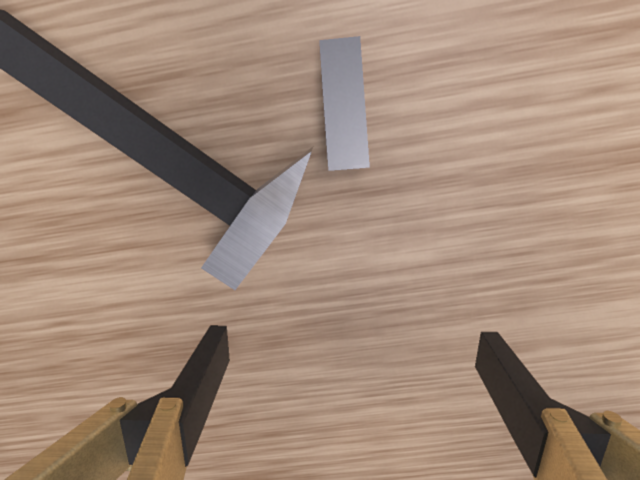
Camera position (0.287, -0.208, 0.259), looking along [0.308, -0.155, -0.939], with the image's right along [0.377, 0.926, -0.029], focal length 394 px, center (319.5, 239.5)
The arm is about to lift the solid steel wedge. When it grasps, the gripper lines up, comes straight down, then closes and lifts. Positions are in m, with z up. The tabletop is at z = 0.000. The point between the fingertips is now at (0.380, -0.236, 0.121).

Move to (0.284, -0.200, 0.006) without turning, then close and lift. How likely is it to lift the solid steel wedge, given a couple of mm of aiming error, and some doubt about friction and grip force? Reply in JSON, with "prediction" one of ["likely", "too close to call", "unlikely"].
{"prediction": "likely"}

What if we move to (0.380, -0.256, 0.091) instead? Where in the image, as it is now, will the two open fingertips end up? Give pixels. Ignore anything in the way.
(207, 320) and (416, 325)
